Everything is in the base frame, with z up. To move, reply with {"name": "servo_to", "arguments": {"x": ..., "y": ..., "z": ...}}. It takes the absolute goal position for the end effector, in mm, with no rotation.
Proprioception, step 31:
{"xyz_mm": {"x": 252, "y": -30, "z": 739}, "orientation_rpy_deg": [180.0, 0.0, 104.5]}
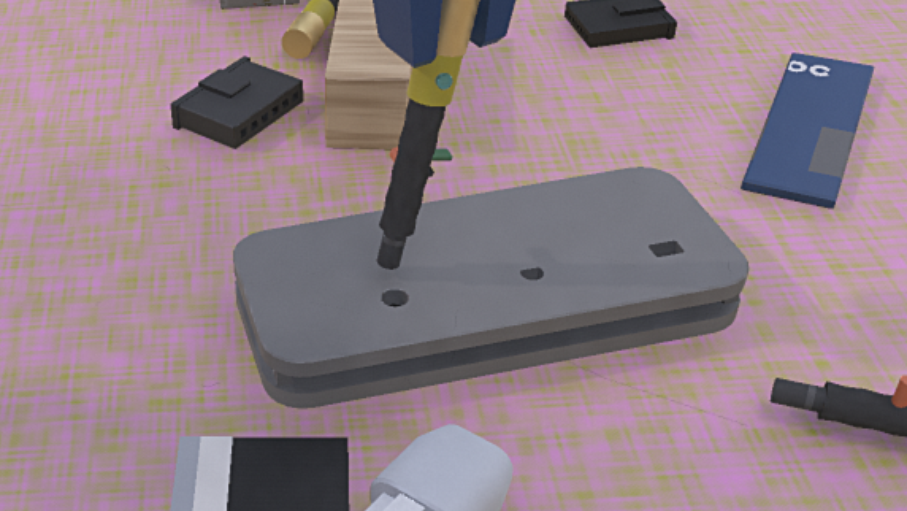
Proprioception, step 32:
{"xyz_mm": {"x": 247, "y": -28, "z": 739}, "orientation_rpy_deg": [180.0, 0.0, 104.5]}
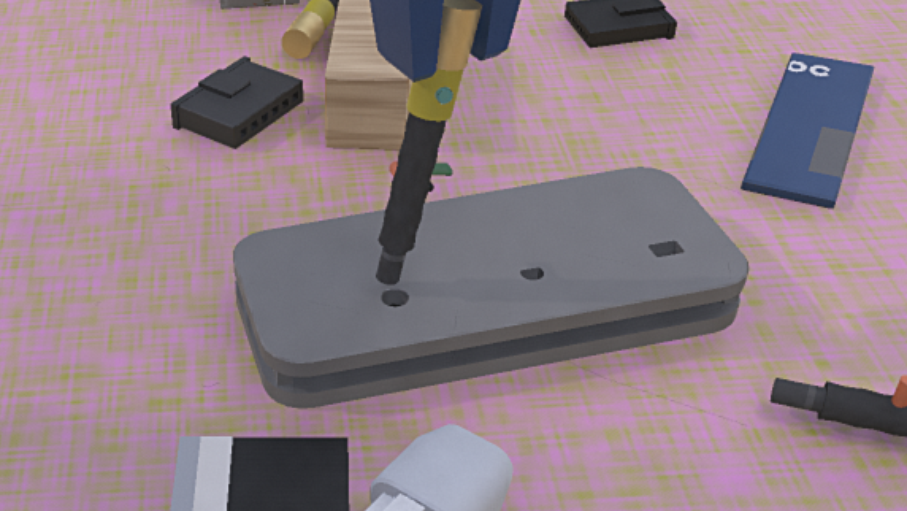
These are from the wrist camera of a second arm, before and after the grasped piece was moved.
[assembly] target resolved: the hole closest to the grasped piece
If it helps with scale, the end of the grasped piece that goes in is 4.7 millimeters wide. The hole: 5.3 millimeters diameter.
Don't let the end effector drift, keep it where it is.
{"name": "servo_to", "arguments": {"x": 247, "y": -28, "z": 739}}
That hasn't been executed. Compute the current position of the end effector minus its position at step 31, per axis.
{"x": -5, "y": 2, "z": 0}
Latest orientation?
[180.0, 0.0, 104.5]
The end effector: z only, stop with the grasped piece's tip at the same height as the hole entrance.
{"name": "servo_to", "arguments": {"x": 247, "y": -28, "z": 737}}
